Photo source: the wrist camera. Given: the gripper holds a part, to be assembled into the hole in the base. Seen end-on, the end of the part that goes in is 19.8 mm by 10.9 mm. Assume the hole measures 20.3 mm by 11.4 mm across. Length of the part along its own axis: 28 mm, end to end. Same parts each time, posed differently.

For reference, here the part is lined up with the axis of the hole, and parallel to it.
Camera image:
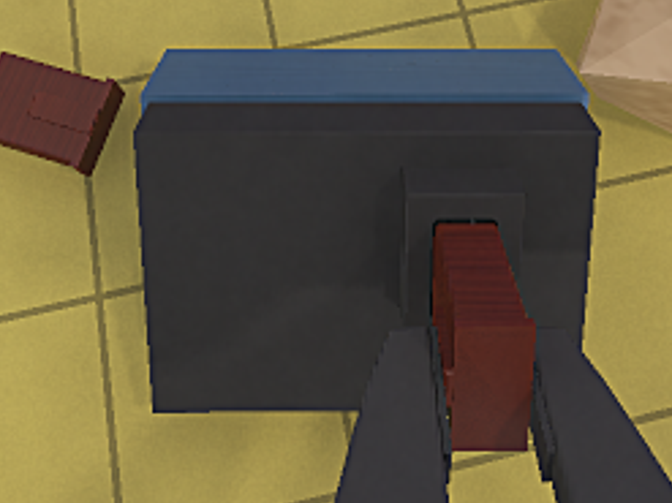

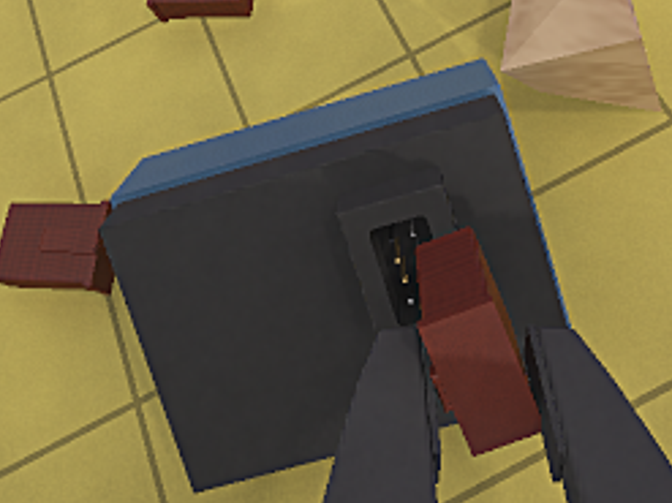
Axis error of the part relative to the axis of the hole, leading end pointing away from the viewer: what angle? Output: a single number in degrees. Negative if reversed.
0
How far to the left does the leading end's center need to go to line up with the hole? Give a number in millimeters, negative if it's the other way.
8.8
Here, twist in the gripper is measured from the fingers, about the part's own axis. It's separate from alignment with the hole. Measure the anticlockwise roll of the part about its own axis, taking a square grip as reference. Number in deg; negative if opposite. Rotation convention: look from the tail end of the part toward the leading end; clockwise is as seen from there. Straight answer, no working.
23
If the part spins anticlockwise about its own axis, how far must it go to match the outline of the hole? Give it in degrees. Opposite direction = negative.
-5
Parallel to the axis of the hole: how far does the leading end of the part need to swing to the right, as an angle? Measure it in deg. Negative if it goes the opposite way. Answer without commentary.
0
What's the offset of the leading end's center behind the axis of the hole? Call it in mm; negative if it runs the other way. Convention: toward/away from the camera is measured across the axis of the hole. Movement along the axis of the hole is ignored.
-1.3
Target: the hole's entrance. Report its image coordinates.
(412, 271)

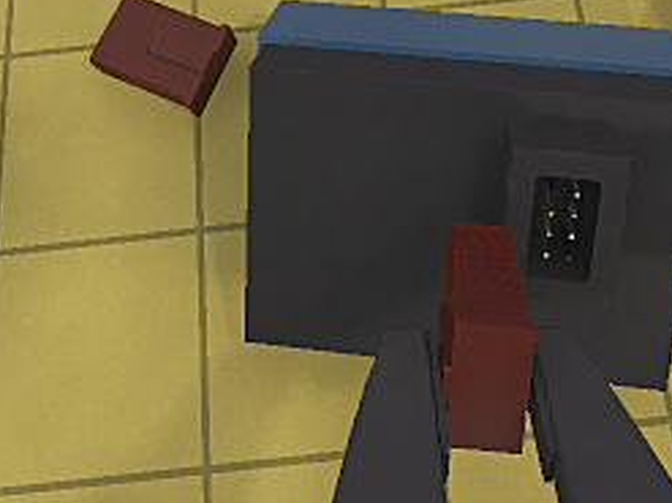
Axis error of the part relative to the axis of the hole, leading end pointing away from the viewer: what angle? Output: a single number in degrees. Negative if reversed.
-1
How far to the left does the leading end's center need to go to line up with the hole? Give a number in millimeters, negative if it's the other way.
-16.0
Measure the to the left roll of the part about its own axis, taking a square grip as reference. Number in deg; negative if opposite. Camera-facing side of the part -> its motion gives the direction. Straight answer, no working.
-2
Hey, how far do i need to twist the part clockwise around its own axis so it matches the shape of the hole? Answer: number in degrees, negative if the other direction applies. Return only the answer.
0
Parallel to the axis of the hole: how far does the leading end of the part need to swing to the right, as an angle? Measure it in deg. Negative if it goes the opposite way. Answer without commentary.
2
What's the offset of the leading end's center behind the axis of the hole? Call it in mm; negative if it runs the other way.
4.1
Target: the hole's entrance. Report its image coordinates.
(562, 229)

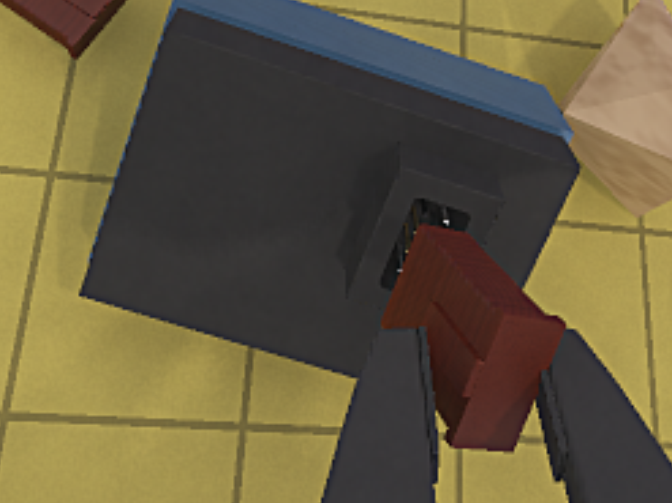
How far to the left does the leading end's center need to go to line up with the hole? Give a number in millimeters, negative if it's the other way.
-0.8
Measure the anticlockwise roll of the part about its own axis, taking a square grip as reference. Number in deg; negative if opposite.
-22
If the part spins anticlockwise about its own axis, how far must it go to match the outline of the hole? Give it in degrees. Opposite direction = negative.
2
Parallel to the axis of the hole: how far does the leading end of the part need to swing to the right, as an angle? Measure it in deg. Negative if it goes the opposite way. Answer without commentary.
20
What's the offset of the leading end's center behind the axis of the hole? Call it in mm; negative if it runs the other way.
-1.9
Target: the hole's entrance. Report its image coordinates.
(424, 250)

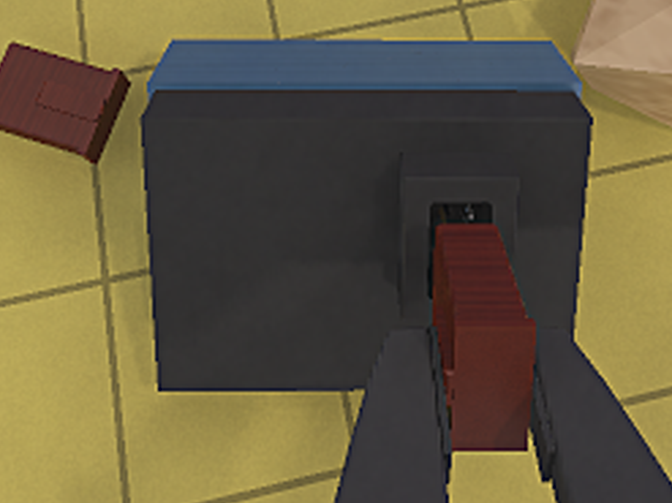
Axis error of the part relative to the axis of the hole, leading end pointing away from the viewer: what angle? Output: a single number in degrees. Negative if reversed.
0
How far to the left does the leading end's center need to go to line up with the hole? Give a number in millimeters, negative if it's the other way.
0.0
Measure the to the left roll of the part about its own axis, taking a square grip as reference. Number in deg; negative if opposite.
0
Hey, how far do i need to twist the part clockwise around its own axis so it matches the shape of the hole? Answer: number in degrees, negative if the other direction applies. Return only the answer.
0
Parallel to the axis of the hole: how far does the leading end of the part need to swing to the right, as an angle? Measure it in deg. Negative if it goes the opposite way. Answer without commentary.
0
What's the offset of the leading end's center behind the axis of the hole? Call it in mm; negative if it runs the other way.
0.1
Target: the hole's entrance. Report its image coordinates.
(459, 251)

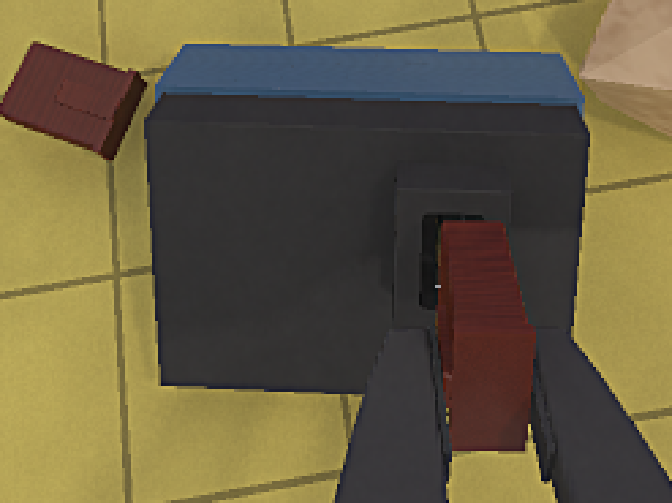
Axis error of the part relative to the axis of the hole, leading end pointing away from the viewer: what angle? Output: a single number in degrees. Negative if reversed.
-3
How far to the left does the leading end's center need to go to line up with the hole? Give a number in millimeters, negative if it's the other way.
3.2
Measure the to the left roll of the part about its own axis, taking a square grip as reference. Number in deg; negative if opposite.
0
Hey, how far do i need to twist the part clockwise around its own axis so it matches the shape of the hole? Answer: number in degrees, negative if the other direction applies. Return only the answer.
0
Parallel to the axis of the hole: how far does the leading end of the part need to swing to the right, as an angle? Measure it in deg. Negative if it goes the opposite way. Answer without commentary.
1
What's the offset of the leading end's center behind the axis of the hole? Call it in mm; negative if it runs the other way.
-3.0
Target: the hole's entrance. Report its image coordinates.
(451, 262)

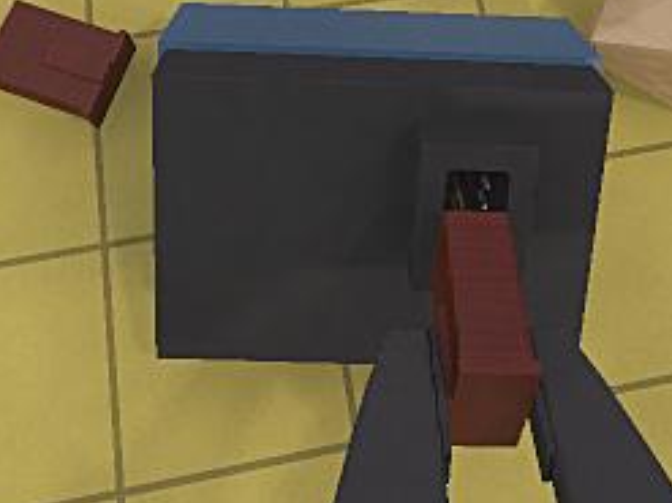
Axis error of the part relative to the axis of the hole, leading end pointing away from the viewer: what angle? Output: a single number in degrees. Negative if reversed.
-21
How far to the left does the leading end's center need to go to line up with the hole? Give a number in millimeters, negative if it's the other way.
-2.1
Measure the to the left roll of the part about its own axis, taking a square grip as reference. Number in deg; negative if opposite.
-2
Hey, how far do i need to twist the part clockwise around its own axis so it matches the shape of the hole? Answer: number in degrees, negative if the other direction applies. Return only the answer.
0
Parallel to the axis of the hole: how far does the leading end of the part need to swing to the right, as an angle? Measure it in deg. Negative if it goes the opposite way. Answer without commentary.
-6
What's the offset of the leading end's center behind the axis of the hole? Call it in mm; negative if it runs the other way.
0.6
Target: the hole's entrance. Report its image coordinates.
(474, 221)

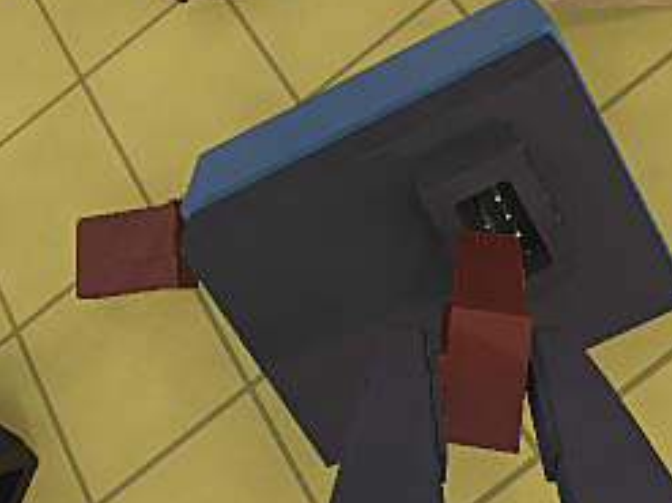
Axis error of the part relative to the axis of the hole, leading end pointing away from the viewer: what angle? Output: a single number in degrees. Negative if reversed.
9
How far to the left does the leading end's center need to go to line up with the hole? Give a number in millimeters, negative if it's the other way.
-6.2
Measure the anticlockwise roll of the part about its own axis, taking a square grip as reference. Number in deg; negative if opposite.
-4
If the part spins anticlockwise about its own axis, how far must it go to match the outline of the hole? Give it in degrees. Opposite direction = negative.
32
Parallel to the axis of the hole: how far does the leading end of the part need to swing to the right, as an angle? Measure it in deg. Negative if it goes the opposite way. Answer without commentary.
-7
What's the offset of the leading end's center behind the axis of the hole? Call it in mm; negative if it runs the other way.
2.5
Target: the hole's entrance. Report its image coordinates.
(504, 234)
